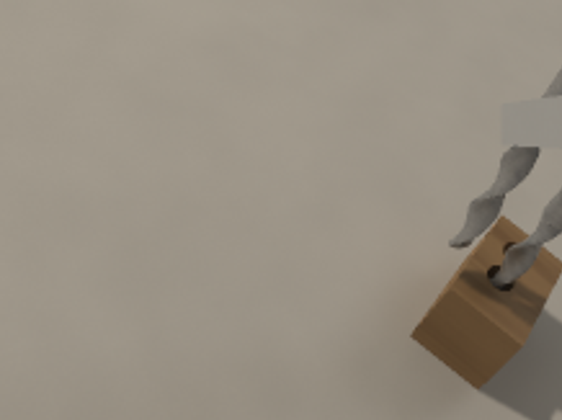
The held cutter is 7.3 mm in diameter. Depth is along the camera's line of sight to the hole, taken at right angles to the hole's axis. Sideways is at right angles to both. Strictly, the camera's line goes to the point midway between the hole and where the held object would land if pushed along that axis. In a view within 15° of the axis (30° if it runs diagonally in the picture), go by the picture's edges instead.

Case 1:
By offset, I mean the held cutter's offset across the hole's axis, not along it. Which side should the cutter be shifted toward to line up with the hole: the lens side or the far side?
the far side
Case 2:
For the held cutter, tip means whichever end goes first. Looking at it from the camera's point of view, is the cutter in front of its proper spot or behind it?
front
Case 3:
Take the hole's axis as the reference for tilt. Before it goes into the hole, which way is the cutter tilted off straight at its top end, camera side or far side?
Camera side
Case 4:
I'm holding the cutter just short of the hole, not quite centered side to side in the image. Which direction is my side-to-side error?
Leftward.
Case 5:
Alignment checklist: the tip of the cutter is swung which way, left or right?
right
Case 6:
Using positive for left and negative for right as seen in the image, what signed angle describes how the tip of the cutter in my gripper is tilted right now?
-2°
